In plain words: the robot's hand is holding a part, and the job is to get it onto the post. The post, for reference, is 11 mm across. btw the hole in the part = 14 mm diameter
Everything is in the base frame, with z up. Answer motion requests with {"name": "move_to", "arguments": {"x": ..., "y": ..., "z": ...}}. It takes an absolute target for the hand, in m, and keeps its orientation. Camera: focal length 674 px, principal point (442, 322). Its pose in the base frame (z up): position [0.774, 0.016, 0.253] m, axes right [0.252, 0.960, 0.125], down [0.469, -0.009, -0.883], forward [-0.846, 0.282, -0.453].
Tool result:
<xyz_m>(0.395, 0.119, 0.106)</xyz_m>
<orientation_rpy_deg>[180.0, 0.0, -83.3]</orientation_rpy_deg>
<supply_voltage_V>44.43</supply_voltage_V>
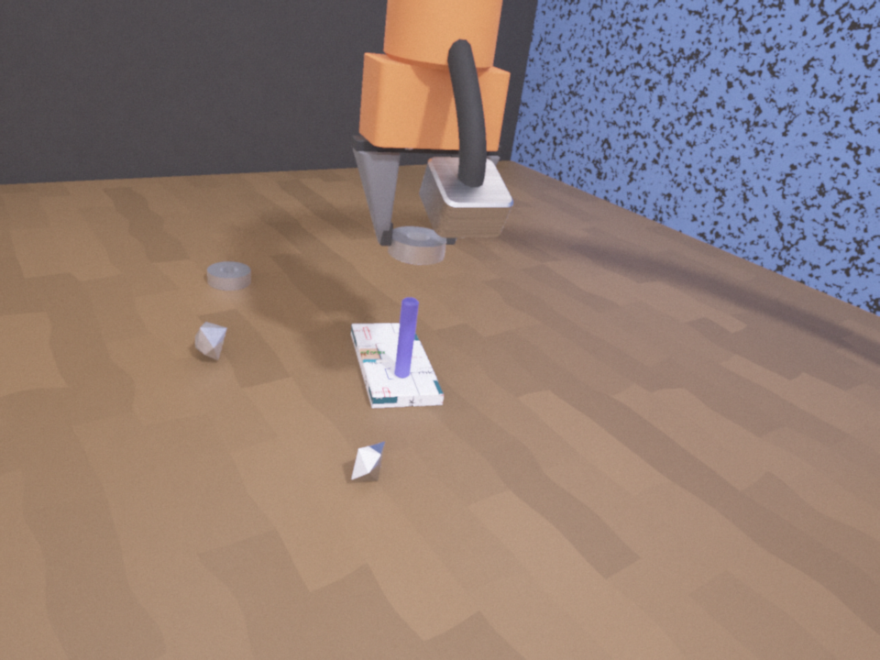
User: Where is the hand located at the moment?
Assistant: (0.395, 0.119, 0.106)
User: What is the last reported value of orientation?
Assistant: [180.0, 0.0, -83.3]
